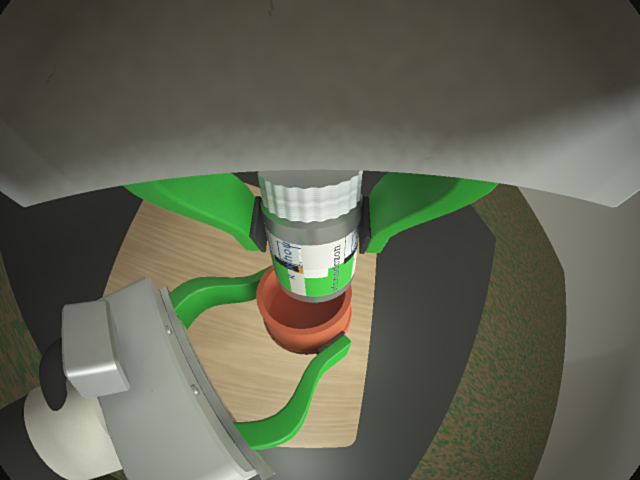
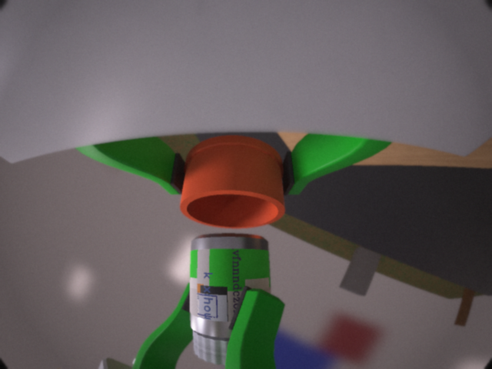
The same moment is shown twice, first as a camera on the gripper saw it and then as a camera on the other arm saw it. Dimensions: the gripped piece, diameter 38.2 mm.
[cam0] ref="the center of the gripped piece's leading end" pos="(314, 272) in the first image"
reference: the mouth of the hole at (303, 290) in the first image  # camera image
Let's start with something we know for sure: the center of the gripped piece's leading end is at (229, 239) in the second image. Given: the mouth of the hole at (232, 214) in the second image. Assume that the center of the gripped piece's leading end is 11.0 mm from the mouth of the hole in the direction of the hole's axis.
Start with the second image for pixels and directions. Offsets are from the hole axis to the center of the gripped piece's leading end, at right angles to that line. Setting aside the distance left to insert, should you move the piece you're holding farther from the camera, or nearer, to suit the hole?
Nearer
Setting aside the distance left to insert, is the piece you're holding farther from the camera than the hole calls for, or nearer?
Farther
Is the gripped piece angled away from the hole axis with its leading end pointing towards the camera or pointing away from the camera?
towards
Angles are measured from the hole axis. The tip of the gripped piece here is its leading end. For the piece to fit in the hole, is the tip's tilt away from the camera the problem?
No
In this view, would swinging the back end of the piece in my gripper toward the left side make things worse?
No
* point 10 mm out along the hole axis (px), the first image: (301, 279)
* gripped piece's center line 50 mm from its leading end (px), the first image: (310, 180)
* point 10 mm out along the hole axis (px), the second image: (231, 234)
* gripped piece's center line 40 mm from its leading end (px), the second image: (231, 318)
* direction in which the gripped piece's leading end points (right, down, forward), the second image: [-0.03, -0.90, 0.45]
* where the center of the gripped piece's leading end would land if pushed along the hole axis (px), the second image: (230, 219)
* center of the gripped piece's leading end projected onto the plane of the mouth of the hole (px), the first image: (316, 284)
